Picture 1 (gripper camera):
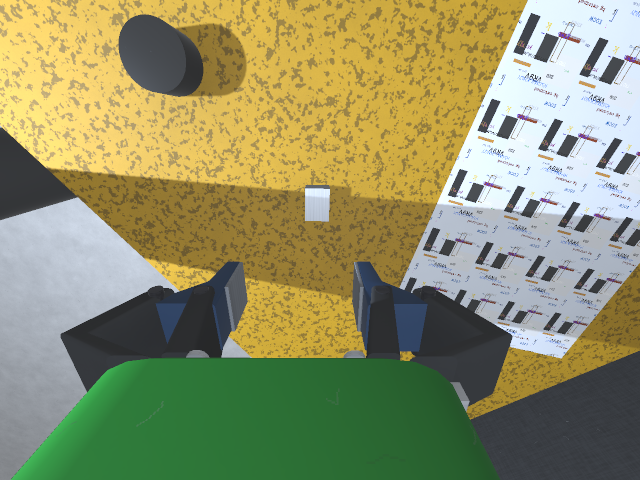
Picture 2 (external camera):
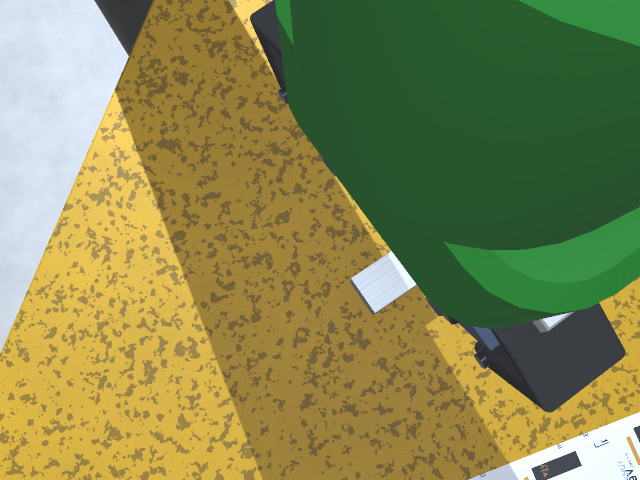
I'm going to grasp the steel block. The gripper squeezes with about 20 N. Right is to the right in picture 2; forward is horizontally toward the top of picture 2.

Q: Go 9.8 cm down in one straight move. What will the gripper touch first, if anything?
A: Nothing
